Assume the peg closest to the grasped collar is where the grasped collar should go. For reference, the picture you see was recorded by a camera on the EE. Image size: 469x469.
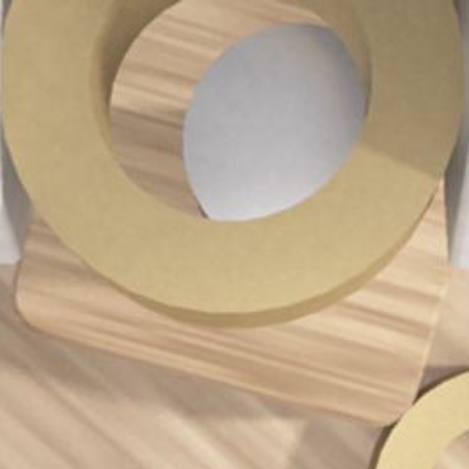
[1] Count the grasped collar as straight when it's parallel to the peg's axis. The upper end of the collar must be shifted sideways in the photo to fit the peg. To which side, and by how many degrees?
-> Right, 3°
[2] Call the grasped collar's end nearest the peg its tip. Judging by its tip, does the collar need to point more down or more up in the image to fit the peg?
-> up
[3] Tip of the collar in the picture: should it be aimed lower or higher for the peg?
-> higher
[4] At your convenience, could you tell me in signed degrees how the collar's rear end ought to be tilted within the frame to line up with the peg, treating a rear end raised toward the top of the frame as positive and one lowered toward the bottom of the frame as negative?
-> -7°
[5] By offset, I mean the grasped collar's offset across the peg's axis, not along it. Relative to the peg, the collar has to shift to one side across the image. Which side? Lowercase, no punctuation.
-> right
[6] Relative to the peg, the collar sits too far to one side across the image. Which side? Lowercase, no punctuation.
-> left
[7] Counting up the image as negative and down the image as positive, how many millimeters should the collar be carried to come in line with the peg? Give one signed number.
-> +1.7 mm
